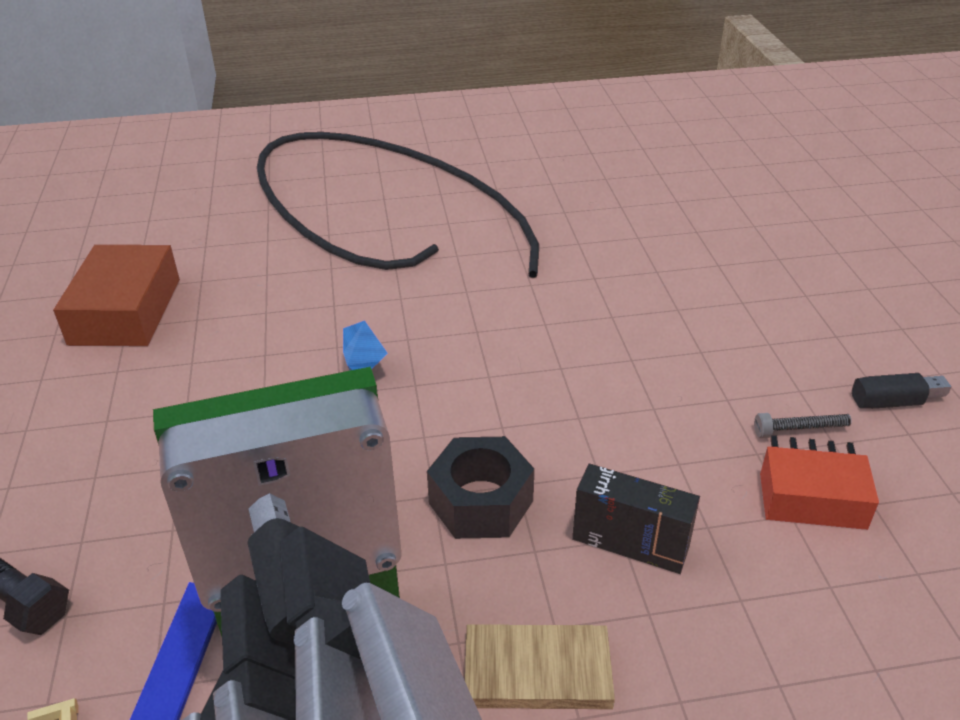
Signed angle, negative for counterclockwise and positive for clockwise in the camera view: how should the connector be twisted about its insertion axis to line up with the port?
38.8°
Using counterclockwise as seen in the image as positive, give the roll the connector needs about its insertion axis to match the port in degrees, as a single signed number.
-38.8
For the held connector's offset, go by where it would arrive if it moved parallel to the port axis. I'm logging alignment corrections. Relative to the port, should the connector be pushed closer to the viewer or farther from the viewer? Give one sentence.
It should be pushed closer to the viewer.
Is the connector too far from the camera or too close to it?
Too far from the camera, by 1.7 mm.
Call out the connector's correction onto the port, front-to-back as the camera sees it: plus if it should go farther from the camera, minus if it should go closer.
-1.7 mm
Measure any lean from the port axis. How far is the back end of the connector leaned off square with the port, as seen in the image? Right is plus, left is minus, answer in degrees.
3.6°
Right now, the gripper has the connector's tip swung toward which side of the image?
Left
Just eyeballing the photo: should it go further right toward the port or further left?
It should go further right.
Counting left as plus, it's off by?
2.7 mm
